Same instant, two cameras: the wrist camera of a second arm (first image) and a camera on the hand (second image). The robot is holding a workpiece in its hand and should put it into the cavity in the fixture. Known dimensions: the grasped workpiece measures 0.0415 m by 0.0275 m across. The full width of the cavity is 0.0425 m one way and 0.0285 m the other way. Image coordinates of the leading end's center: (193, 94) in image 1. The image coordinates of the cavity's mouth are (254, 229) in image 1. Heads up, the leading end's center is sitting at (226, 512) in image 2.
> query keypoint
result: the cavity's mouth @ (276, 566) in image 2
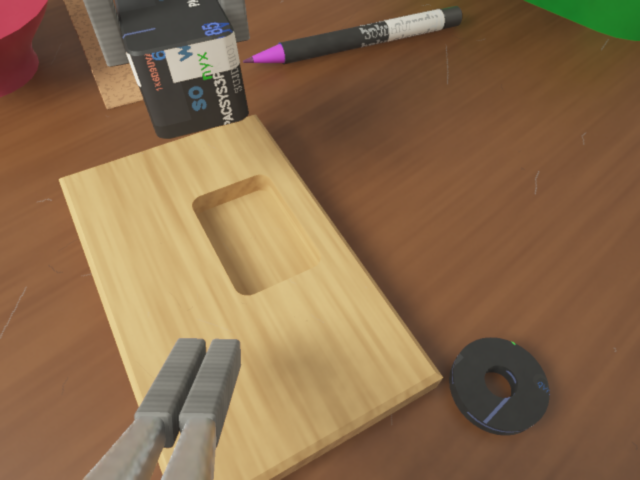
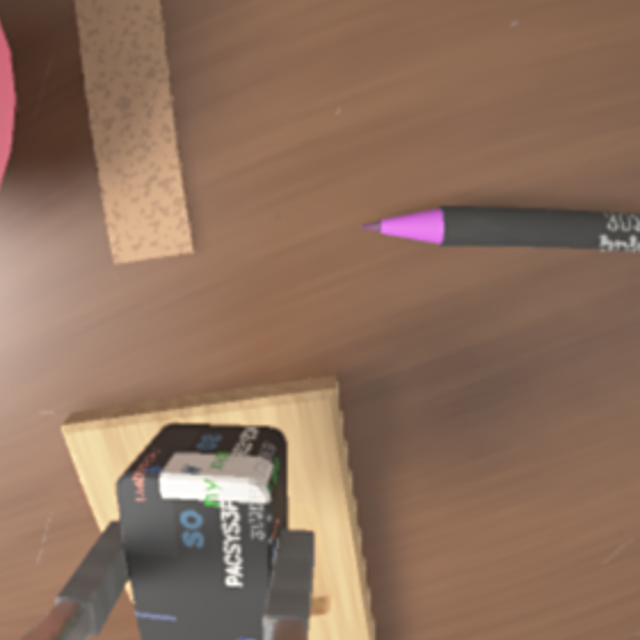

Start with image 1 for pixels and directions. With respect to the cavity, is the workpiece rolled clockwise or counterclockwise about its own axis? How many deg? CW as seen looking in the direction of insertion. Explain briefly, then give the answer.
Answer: Across its leading end, its midline runs from (151, 104) to (233, 85)
Matched to the cavity, that would run from (152, 108) to (231, 82)
So it's rolled about 9° clockwise
Answer: Clockwise, 9 degrees
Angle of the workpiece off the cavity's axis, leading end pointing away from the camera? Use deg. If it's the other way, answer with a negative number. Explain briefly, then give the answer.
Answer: If it were straight, the workpiece would be seen about 52° from end-on
It's seen about 60° from end-on
Its rear end leans 60 - 52 = 8° away from the camera, so its leading end points towards the camera
Answer: -8
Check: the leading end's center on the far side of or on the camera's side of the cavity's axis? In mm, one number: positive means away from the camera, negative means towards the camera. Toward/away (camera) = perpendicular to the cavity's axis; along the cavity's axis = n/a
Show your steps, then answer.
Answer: Image 1: leading end at (193, 94), cavity at (254, 229)
Image 2: leading end at (226, 512), cavity at (276, 566)
Let g be the gap along the axis, d the offset away from image 1's camera, and s the offset to the right in image 1
s ≈ -11.9 mm
In image 1 it looks 44.1 mm out along the axis: 0.6 g + 0.8 d + 0.05 s = 44.1
In image 2 it looks -10.2 mm out along the axis: 0.66 g - 0.75 d = -10.2
Solving: g = 25.9 mm, d = 36.4 mm
Answer: 36.4
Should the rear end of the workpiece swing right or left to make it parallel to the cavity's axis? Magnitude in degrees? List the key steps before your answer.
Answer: Leading end at (193, 94)
20 mm back along its center line: (175, 32)
If it were straight, that would be at (180, 36)
The difference has a component of 4.7 px left
At about 3.64 px/mm, that's 4.7 / 3.64 = 1.3 mm
Its rear end leans asin(1.3 / 20) = 4° that way, so its leading end points right
Answer: Right, 4 degrees
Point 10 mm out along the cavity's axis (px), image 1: (252, 210)
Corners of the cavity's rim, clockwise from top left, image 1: (187, 200), (265, 171), (326, 261), (240, 300)
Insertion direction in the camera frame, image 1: [-0.04, 0.57, 0.82]
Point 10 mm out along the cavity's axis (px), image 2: (273, 590)
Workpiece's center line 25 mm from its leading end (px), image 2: (199, 576)
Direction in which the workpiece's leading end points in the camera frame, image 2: [0.03, -0.32, 0.95]
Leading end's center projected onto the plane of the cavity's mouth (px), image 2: (242, 452)
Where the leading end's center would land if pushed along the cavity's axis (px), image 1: (205, 154)
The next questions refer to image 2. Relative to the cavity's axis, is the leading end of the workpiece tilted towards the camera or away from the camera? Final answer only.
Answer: Away
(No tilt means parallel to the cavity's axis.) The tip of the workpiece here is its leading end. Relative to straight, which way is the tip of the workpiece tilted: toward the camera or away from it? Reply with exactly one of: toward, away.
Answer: away
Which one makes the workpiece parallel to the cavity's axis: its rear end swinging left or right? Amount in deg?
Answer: Right, 4 degrees
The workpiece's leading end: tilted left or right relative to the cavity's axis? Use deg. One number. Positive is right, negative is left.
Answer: 4
